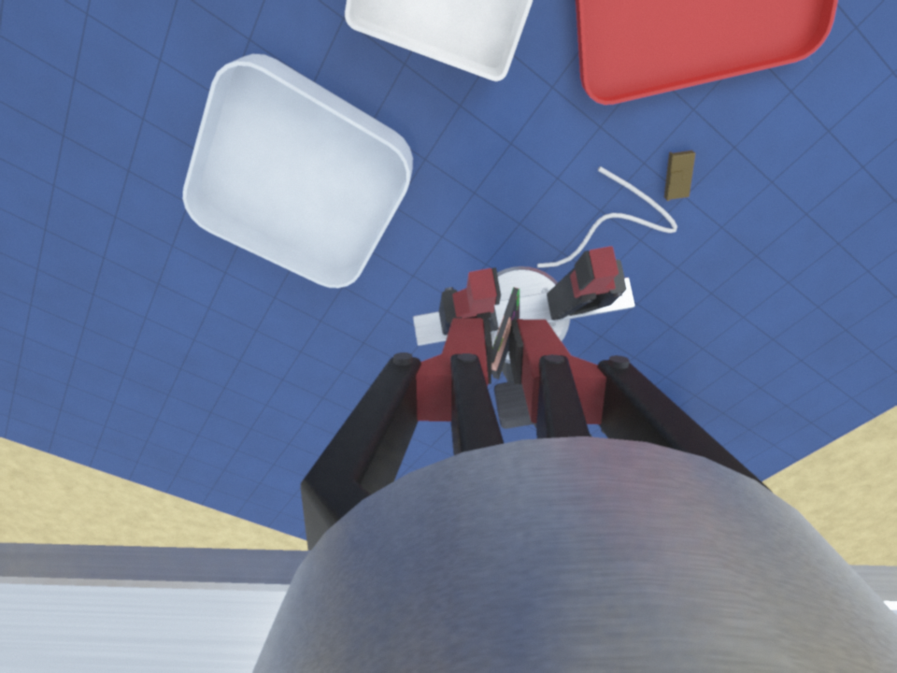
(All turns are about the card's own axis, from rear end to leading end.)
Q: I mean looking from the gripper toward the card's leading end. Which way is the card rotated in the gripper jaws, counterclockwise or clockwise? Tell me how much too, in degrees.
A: clockwise, 18°
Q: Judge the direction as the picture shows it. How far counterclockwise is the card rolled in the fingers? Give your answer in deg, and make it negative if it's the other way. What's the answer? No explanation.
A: -18
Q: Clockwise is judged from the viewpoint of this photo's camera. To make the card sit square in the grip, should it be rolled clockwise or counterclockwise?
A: counterclockwise
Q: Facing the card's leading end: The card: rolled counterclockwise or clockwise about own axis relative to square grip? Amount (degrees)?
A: counterclockwise, 18°
